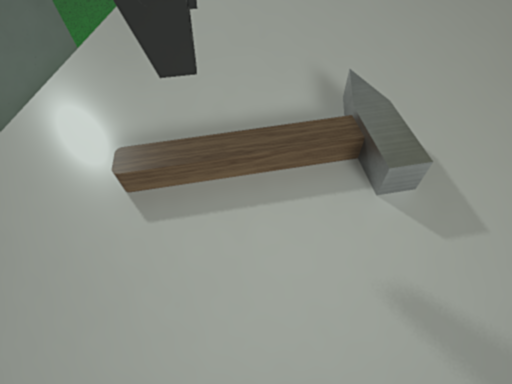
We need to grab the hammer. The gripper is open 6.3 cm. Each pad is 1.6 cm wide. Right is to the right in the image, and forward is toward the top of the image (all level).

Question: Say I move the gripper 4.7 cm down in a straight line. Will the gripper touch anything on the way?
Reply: No.
